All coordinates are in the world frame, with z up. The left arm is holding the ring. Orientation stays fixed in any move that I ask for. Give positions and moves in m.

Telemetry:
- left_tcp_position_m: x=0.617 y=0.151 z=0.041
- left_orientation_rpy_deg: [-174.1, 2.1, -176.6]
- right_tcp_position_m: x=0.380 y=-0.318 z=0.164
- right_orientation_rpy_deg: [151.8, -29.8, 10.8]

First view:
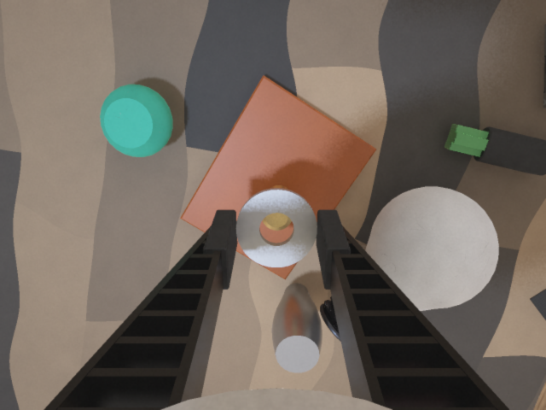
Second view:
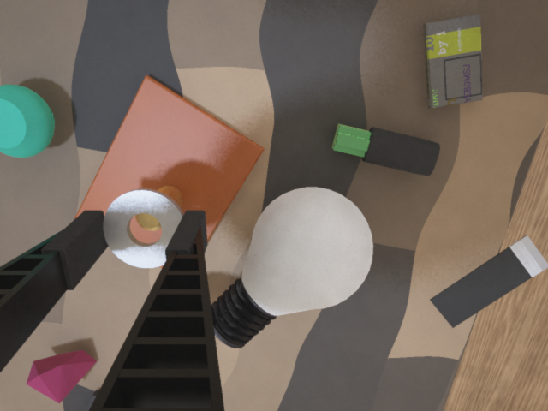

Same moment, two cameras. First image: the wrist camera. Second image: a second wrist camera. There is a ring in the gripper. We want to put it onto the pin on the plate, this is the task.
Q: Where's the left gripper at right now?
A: x=0.617 y=0.151 z=0.041

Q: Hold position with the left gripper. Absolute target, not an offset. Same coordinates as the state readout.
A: x=0.617 y=0.151 z=0.041

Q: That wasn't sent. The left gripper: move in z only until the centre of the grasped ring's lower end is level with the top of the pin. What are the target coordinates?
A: x=0.617 y=0.151 z=0.037
